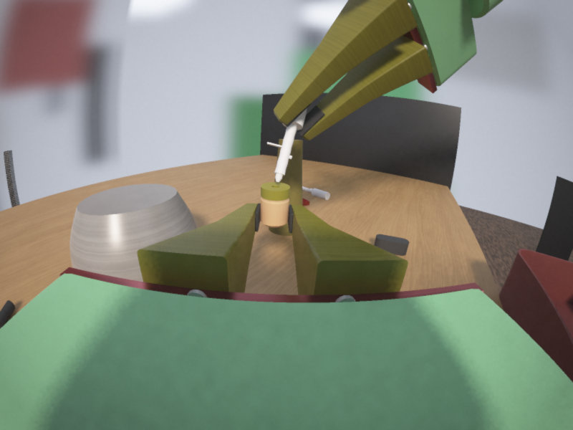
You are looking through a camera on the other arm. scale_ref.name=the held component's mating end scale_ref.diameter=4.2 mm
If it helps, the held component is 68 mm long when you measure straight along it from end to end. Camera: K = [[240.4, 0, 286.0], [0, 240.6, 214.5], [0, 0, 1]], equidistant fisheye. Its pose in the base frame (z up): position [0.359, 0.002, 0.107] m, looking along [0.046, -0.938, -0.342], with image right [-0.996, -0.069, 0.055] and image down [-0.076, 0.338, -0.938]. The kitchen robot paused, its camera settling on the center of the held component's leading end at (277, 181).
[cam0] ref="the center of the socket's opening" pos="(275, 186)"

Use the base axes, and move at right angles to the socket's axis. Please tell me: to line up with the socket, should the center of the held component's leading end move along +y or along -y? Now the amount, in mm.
+y, 1.3 mm
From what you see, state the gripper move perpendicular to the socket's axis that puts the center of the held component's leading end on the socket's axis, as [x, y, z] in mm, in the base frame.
[0.9, 1.3, -0.1]
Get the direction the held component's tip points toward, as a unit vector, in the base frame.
[0.17, 0.38, -0.91]
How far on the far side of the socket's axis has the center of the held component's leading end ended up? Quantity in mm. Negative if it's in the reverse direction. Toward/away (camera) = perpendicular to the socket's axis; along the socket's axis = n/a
1.2
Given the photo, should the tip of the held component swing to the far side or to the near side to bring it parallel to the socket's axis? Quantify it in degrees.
far side, 26°
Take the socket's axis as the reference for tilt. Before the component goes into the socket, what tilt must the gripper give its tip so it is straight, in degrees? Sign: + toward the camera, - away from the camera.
-26°
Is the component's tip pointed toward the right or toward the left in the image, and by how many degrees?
Toward the left, 12°
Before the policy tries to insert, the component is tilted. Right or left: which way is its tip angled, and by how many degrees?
Left, 12 degrees
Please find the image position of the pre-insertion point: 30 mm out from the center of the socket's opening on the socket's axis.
(278, 135)
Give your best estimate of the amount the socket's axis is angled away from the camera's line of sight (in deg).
72°
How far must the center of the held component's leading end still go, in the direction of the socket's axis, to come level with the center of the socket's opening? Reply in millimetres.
2.4 mm
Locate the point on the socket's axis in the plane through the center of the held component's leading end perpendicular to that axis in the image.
(275, 182)
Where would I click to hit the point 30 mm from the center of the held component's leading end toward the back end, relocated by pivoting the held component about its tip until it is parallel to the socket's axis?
(280, 131)
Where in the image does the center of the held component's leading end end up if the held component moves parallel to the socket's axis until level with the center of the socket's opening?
(277, 185)
